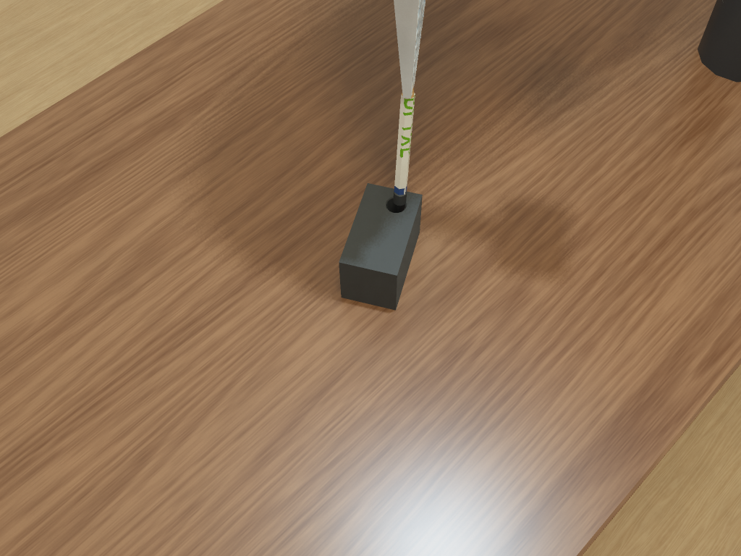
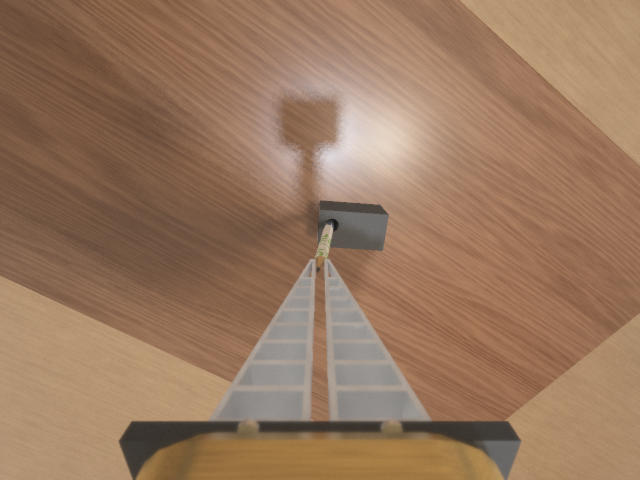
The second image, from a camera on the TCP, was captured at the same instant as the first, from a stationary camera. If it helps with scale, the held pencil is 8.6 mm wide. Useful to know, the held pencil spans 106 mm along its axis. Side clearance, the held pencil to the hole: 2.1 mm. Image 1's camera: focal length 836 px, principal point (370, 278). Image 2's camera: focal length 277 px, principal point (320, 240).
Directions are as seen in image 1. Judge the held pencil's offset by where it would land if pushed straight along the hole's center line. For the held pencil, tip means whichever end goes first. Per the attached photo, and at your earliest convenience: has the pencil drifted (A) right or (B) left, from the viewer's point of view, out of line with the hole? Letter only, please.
A

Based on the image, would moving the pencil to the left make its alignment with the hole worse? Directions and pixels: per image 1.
No

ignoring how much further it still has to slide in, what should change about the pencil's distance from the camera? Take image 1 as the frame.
make it closer

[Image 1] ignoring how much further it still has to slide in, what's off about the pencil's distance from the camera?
it's too far

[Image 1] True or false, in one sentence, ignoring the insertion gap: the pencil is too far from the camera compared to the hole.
True, it is too far from the camera.

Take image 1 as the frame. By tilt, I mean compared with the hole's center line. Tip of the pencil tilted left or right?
Left

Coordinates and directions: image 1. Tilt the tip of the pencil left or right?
Right

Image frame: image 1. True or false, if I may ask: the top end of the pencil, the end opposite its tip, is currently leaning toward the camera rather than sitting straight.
False

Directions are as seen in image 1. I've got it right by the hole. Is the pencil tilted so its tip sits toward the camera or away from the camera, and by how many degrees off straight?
Tip toward the camera, 6°
